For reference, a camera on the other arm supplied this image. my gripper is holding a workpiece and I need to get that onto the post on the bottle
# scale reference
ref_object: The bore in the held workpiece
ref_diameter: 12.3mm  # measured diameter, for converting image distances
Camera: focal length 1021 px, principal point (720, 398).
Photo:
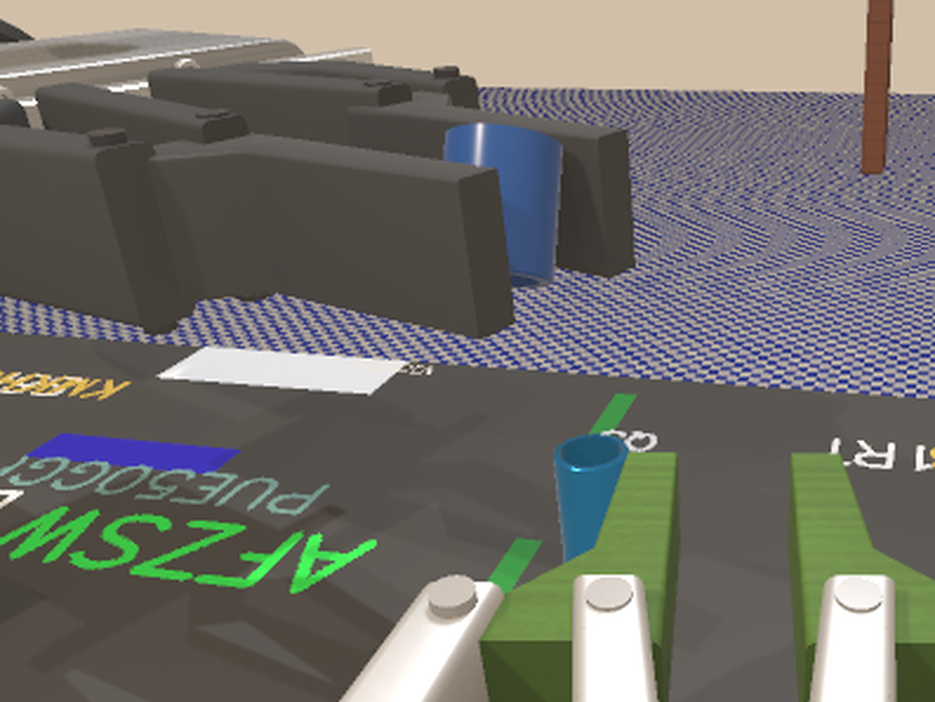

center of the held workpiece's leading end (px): (495, 279)
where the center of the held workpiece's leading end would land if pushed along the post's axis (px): (514, 432)
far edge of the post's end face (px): (587, 433)
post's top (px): (590, 450)
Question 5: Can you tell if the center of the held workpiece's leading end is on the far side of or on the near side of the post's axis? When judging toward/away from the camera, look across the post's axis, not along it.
far side
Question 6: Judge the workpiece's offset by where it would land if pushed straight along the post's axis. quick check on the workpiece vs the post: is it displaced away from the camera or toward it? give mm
away from the camera, 8.3 mm
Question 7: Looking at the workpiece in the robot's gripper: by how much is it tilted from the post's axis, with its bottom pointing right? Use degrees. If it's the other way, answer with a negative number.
-10
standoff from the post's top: 23.8 mm
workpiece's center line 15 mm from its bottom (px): (502, 171)
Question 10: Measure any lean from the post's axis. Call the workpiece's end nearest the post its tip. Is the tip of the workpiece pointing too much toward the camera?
Yes
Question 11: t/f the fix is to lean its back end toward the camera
true
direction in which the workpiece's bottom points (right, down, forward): [-0.06, 1.00, -0.05]
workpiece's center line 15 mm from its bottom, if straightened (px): (481, 170)
